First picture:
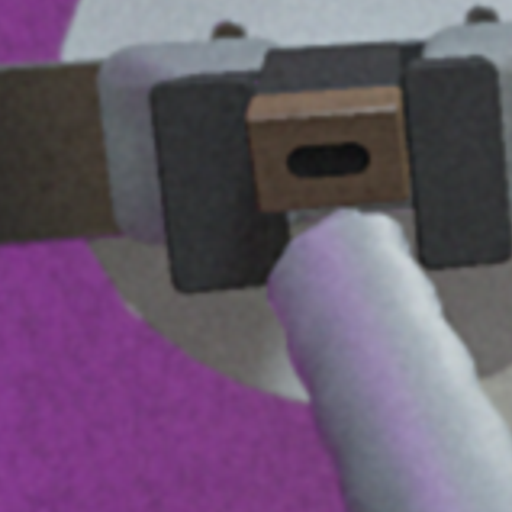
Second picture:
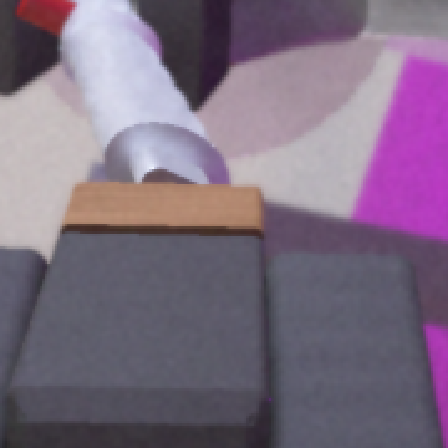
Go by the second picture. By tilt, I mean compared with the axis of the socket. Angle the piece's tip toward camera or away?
away
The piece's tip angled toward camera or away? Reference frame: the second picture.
toward
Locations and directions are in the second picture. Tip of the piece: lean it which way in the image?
Left
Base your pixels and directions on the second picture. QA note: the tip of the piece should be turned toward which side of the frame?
Left
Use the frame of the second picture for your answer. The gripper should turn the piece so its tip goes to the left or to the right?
So the tip goes to the left.
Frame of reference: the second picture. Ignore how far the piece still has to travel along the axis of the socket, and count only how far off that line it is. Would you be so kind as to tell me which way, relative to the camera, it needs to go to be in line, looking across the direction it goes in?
Toward the camera
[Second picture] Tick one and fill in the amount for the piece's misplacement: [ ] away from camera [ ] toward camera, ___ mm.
Away from camera, 2.6 mm
